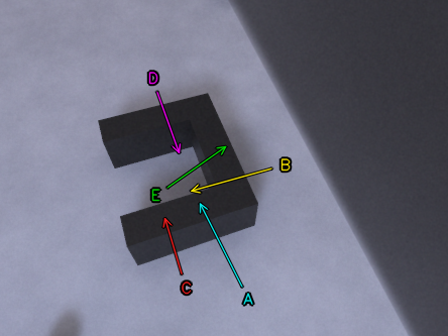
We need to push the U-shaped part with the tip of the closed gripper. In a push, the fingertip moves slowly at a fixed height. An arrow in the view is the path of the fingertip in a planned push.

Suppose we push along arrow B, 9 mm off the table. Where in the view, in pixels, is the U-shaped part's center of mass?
(186, 169)

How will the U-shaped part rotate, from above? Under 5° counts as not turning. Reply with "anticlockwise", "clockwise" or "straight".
clockwise
